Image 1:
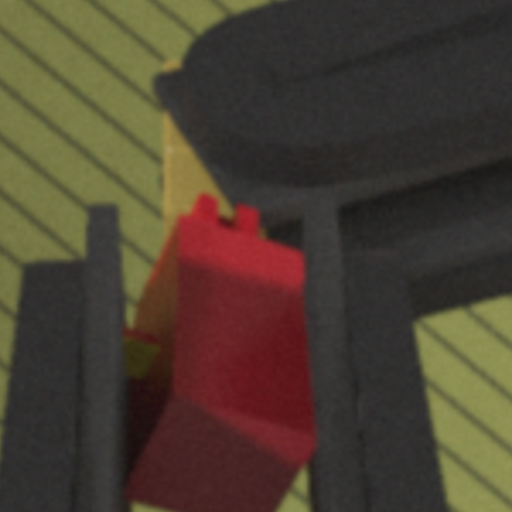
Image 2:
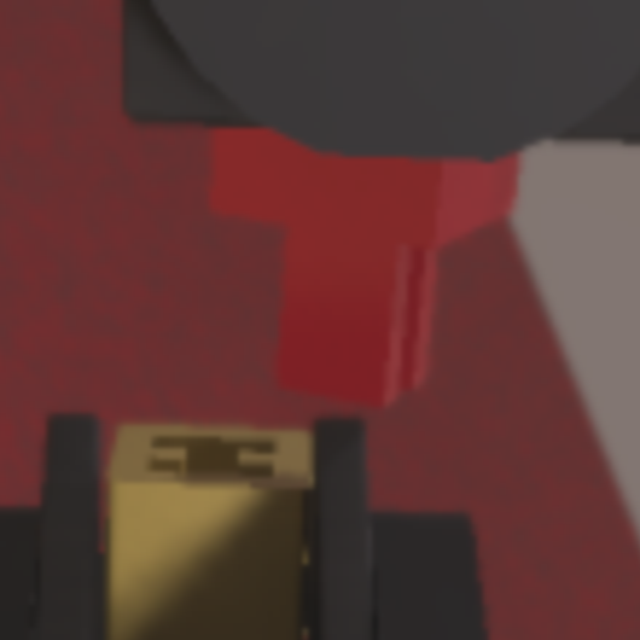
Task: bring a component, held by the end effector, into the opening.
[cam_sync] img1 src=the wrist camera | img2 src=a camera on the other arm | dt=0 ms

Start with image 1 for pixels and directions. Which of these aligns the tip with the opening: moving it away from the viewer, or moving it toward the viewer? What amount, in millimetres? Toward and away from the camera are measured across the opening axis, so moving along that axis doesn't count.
away, 6.2 mm
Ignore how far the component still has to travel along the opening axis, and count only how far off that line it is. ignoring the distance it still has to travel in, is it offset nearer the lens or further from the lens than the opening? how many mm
nearer the lens, 6.2 mm
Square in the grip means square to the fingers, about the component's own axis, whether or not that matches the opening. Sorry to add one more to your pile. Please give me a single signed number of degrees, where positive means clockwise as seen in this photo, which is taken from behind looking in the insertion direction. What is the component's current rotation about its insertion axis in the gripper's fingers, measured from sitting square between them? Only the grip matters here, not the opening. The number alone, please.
23
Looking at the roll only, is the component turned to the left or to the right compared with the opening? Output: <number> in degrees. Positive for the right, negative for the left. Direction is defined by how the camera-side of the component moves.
22
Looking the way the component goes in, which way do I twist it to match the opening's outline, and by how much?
Counterclockwise, 22°
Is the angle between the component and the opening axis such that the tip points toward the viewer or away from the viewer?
away
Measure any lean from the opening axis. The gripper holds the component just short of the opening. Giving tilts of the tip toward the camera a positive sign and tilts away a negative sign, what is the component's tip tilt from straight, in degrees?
-2°
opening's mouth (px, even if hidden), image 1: (215, 252)
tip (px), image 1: (217, 222)
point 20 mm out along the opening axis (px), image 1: (220, 406)
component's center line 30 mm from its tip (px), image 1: (219, 461)
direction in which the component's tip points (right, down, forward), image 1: [-0.06, -0.63, 0.77]
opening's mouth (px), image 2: (212, 455)
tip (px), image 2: (350, 386)
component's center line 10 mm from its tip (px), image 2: (369, 169)
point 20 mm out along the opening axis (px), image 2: (224, 16)
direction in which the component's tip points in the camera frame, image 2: [-0.09, 0.93, 0.35]
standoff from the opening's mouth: 3.6 mm
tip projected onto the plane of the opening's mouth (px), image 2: (347, 461)
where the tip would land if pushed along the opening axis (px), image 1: (216, 197)
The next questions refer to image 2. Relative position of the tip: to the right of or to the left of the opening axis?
right
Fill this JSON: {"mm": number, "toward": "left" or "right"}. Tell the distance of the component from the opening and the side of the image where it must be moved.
{"mm": 6.2, "toward": "left"}
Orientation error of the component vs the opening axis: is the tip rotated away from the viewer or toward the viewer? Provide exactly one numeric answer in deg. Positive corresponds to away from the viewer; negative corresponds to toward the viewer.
-1
